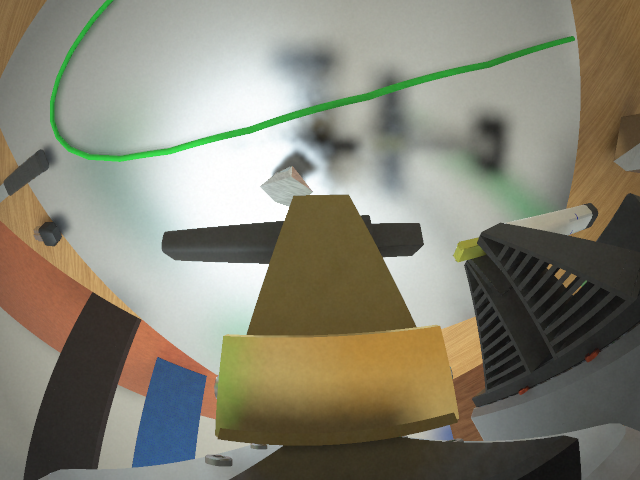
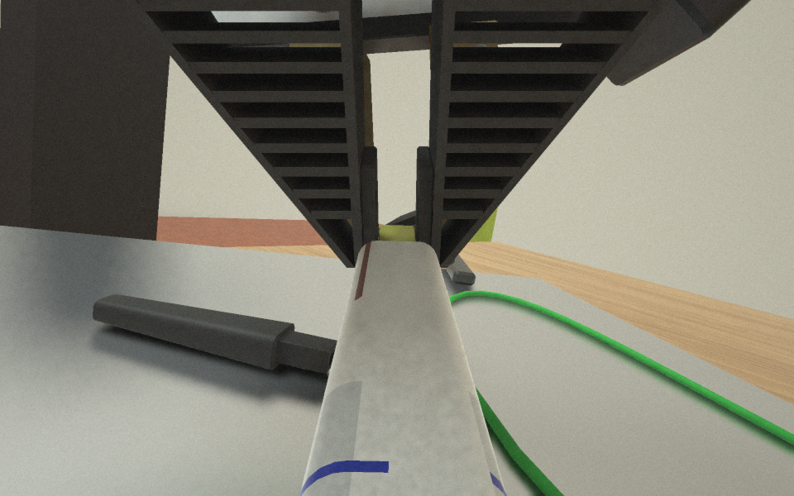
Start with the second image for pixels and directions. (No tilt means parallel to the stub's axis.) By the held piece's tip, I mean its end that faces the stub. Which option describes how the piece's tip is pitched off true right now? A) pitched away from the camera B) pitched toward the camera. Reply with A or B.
B
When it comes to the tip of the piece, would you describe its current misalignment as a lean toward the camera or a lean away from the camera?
Toward
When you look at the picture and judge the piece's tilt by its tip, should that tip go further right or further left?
The tip should go further right.
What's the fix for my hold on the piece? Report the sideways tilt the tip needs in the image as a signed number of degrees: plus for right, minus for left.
4°
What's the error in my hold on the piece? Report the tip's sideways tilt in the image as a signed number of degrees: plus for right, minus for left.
-4°
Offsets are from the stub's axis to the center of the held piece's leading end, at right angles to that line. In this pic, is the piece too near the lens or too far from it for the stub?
Too far
